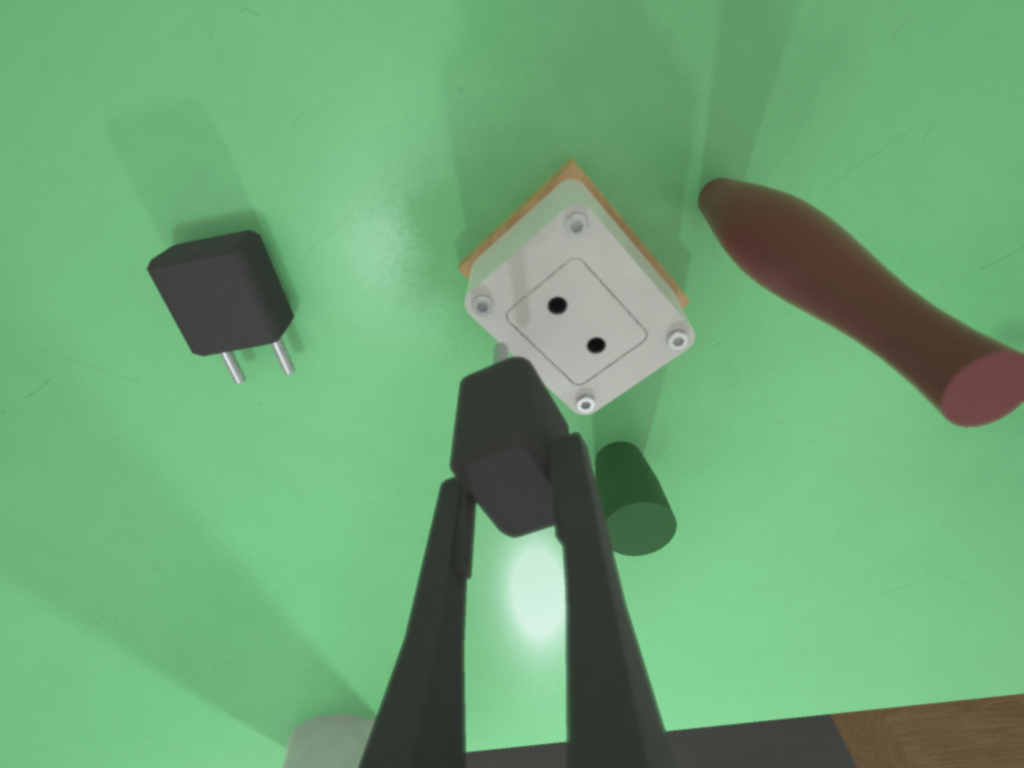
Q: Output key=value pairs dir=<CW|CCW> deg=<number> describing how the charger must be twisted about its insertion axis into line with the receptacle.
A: dir=CCW deg=16

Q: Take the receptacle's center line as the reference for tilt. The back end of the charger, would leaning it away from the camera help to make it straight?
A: No

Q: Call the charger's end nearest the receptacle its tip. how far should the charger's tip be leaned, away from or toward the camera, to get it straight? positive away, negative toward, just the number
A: +3°

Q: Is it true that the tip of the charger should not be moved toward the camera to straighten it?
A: Yes

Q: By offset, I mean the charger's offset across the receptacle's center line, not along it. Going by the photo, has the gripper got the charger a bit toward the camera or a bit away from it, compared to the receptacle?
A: A bit away from the camera, 7.9 mm.

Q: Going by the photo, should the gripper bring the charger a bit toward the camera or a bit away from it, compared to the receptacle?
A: A bit toward the camera, 7.9 mm.

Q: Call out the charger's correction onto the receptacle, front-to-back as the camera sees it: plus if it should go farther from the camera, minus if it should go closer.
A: -7.9 mm

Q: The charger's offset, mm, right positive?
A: -19.8 mm
